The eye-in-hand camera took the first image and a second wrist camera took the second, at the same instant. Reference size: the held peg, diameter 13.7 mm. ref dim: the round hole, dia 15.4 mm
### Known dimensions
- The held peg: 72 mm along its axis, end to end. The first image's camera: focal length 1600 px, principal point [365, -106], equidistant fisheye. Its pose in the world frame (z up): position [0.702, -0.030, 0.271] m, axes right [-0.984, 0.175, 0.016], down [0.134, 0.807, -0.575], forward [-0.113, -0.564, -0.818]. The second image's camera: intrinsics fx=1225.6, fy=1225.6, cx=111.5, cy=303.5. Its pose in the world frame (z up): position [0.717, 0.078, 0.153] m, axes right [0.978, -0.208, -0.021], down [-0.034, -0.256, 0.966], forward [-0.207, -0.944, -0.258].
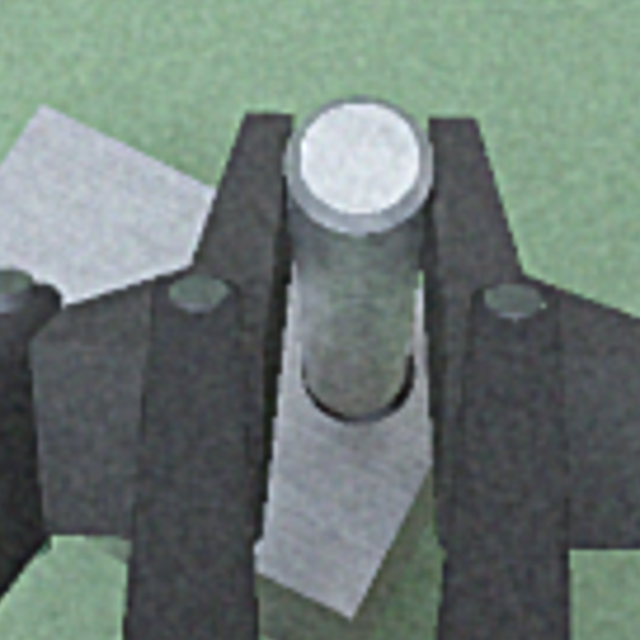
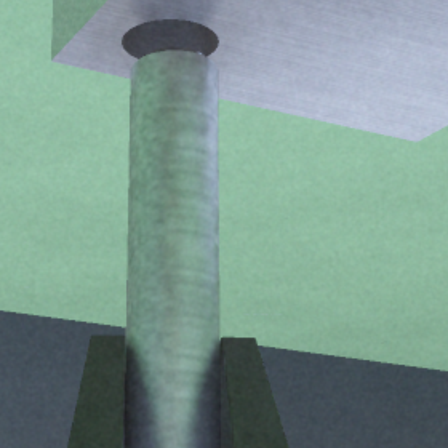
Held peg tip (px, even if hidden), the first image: [354, 367]
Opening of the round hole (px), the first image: [358, 370]
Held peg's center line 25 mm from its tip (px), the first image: [355, 311]
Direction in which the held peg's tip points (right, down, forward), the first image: [-0.01, 0.53, 0.85]
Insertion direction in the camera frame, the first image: [-0.02, 0.57, 0.82]
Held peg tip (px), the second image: [174, 64]
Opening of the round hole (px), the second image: [170, 42]
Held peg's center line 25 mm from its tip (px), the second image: [173, 212]
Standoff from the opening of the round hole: 4.2 mm
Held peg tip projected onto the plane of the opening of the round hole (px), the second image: [174, 40]
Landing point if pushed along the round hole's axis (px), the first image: [354, 376]
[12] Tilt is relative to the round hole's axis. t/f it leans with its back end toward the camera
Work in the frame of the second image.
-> true
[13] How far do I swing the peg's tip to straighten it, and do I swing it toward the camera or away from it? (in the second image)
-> 3°, toward the camera
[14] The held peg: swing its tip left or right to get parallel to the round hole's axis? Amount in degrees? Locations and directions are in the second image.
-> 0°
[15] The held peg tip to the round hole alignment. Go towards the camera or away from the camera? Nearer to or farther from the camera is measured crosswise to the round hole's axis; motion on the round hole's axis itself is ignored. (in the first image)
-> Away
